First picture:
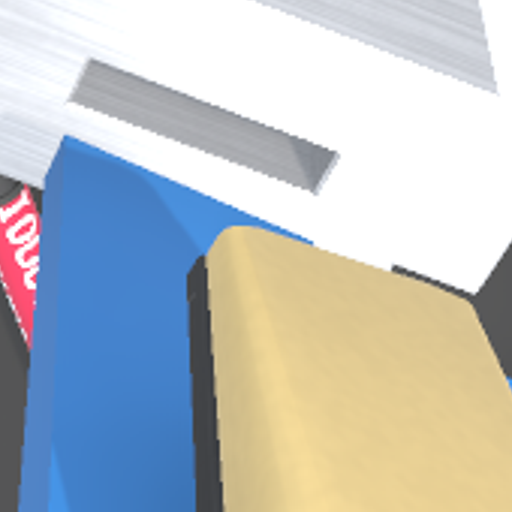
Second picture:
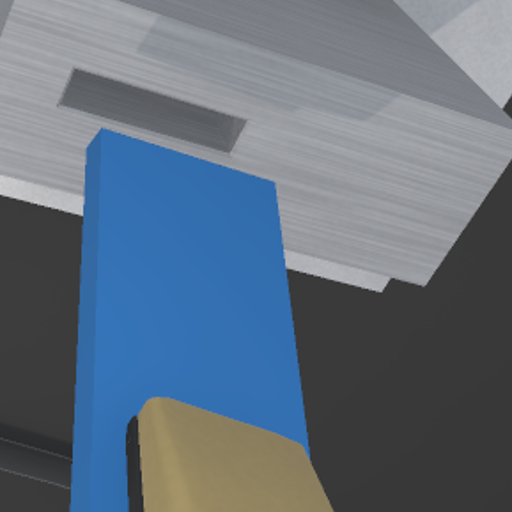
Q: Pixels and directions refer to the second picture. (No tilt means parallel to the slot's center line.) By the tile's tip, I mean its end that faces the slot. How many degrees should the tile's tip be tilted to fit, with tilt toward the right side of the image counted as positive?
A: -12.9°
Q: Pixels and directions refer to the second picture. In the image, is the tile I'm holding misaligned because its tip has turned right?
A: Yes
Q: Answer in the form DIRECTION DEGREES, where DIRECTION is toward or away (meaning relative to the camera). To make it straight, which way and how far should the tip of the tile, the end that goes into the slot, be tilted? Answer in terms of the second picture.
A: away 17.0
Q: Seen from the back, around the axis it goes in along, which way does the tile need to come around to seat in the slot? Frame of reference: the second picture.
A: Counterclockwise
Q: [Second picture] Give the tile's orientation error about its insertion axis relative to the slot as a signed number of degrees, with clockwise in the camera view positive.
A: 2.6°
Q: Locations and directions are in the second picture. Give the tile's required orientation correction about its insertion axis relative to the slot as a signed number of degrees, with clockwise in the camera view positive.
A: -2.6°
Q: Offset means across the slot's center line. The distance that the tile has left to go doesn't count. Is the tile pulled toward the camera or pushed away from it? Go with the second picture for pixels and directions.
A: pushed
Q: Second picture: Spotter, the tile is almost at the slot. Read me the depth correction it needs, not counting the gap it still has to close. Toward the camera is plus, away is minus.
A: +0.9 mm
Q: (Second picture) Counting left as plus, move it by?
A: 1.1 mm
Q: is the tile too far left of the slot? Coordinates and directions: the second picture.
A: no
